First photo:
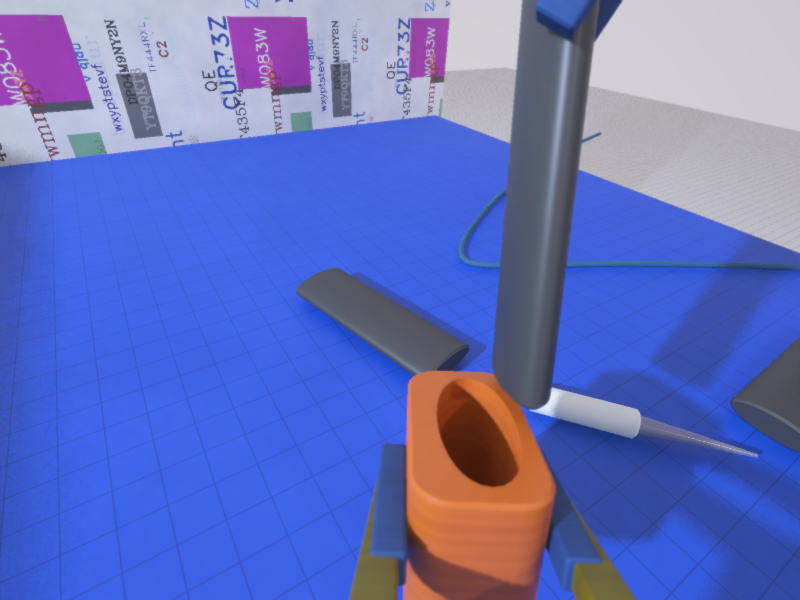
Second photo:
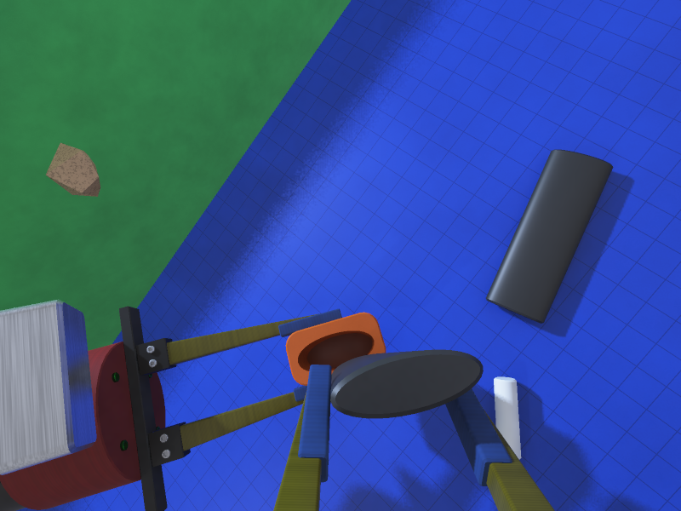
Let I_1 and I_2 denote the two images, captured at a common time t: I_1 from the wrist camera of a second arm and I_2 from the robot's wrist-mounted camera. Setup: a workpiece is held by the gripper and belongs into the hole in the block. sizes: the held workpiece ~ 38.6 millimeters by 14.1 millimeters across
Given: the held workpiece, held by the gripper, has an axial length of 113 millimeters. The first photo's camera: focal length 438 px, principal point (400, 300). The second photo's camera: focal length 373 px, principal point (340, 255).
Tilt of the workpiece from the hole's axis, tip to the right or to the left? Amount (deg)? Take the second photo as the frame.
4° left

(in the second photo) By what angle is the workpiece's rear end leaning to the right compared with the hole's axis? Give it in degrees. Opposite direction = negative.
4

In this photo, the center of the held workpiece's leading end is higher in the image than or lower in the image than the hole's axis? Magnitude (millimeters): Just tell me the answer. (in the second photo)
9.0 mm lower

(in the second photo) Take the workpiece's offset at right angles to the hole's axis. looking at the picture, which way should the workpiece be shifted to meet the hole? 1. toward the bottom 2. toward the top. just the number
2

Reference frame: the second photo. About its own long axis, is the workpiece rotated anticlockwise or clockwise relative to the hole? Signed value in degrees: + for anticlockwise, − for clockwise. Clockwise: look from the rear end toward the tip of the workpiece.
-4

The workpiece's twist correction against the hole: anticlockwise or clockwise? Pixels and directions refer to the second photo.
The twist correction is anticlockwise.

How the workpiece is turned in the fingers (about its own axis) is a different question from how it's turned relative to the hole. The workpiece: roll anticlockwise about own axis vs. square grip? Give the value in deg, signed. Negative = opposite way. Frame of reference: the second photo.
14

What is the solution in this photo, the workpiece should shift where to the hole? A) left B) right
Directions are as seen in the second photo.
A

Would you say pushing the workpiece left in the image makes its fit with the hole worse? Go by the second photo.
No

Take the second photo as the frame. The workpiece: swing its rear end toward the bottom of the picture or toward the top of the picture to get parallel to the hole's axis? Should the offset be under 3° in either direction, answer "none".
none
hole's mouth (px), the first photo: (476, 422)
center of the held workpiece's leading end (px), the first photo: (518, 377)
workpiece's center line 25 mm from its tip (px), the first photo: (527, 288)
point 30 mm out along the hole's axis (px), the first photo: (487, 309)
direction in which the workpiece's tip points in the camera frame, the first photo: [-0.03, 0.97, 0.25]
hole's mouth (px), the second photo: (336, 351)
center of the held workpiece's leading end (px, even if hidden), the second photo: (367, 368)
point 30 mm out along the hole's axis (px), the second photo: (331, 351)
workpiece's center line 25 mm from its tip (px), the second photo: (371, 370)
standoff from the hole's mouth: 5.3 mm
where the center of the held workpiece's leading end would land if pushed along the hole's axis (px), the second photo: (366, 368)
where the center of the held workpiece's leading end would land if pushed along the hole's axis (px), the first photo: (516, 394)
